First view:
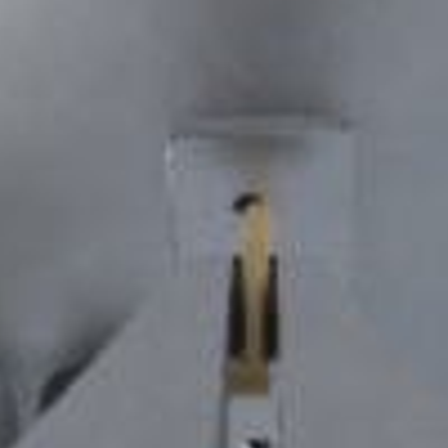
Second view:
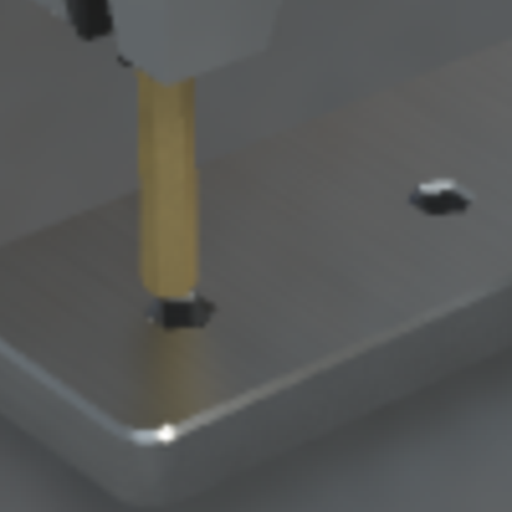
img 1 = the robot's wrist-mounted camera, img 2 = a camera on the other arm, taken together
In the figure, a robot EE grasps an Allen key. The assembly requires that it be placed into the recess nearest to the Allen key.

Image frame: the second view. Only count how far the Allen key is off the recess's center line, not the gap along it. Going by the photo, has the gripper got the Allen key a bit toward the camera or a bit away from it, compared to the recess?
A bit away from the camera, 1.6 mm.
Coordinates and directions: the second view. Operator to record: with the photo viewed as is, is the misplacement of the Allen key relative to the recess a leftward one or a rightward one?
Leftward
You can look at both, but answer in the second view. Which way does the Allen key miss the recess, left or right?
left
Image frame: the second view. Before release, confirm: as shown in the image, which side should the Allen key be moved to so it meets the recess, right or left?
Right
